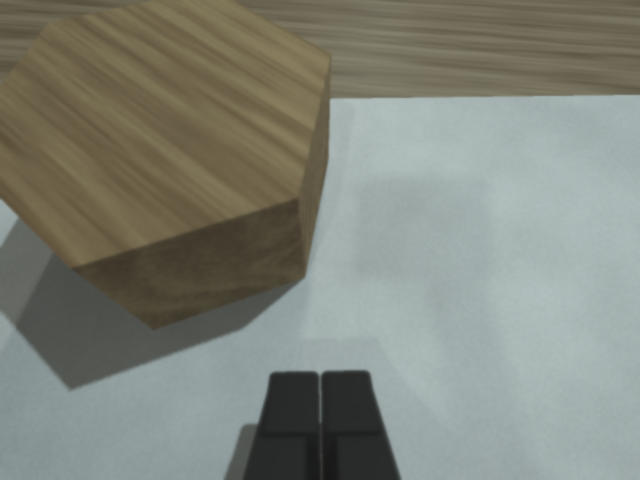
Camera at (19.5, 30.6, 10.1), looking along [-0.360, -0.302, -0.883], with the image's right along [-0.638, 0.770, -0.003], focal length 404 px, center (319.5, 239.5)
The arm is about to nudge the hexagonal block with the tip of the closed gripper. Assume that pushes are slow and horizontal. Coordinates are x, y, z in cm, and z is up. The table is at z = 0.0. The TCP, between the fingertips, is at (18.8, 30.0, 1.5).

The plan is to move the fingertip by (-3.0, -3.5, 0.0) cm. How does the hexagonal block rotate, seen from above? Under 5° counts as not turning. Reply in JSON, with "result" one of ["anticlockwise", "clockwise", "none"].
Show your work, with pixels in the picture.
The push goes from (320, 400) to (289, 208).
In the picture, it goes mostly up.
The center of mass is at (182, 155). Projected to the push's height, it's at (187, 166).
The push's line passes right of the center of mass.
Pushing up, right of the center of mass, turns it counterclockwise.
Answer: {"result": "anticlockwise"}

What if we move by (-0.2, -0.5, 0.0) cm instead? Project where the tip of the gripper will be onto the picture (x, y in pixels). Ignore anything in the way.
(305, 376)

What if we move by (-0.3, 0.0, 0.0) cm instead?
(328, 389)

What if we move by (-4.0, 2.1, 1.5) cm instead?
(546, 293)
